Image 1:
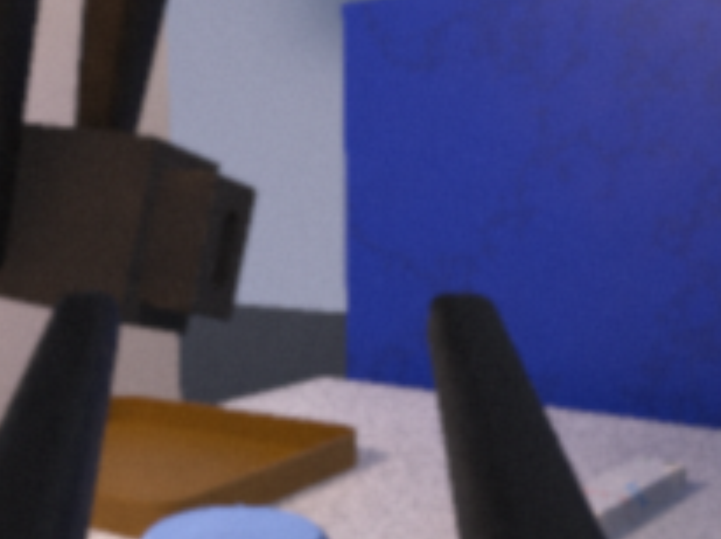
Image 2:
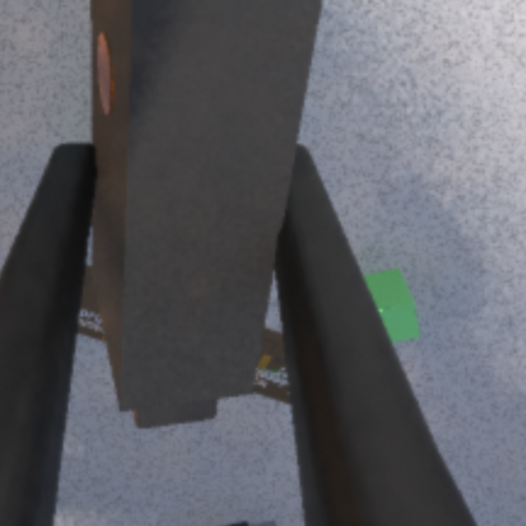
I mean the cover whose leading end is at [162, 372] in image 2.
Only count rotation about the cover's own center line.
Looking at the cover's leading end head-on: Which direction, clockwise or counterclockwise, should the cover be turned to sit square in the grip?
Counterclockwise
